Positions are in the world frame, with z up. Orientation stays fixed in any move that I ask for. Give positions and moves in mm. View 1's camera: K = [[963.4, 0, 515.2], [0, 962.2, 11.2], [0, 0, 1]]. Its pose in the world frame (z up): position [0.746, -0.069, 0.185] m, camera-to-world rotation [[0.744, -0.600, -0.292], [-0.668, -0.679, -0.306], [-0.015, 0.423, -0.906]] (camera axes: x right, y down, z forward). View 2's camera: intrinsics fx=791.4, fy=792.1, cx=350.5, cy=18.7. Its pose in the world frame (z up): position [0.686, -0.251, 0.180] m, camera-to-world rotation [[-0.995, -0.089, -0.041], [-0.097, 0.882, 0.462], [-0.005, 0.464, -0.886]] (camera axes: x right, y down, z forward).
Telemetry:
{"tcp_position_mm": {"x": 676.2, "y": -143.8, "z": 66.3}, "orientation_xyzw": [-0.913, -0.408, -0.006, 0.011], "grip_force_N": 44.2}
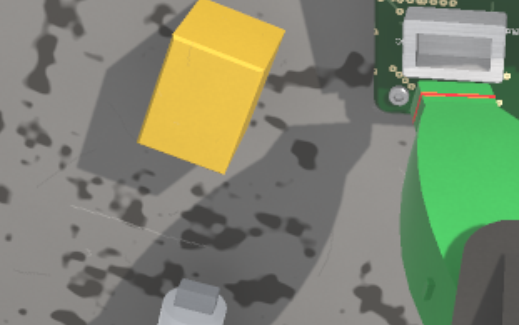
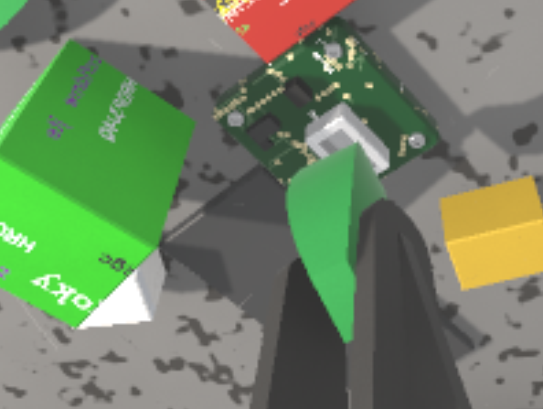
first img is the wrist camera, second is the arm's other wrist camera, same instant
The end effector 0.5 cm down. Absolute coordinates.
{"x": 676.2, "y": -143.8, "z": 61.3}
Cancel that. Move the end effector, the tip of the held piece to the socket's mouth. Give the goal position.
{"x": 679.0, "y": -141.0, "z": 56.1}
